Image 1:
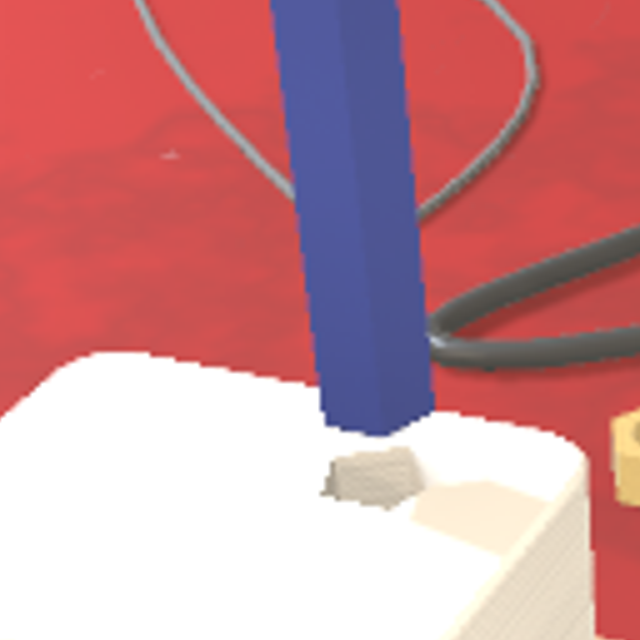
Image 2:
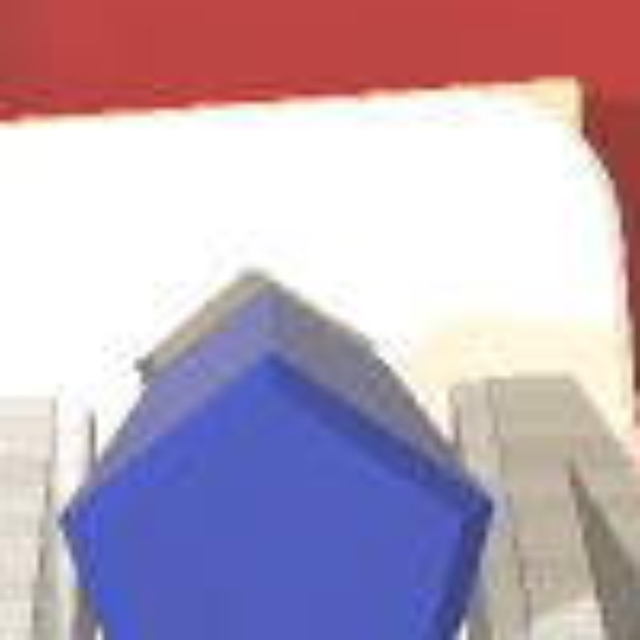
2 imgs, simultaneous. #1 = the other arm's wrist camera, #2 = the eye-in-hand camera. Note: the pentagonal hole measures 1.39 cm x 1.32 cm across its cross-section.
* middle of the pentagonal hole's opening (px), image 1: (379, 476)
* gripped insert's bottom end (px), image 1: (377, 415)
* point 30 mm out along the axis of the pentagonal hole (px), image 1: (351, 226)
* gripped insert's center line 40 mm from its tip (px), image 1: (339, 59)
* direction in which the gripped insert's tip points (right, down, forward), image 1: [0.04, 0.77, 0.64]
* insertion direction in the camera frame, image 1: [0.04, 0.77, 0.64]
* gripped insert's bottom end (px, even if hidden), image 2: (273, 404)
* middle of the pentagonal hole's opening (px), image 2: (261, 396)
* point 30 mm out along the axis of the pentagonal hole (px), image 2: (260, 441)
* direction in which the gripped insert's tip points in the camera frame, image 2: [0.00, 0.07, 1.00]
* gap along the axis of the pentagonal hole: 7.9 mm
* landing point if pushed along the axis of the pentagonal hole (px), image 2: (272, 394)
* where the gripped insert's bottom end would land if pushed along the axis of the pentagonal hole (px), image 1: (384, 477)
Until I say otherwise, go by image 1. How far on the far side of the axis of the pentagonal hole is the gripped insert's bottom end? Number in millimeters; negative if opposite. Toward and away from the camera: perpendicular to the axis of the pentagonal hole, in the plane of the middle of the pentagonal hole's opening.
-0.3
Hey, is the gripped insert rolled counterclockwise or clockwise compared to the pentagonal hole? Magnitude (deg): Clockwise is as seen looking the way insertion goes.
clockwise, 2°
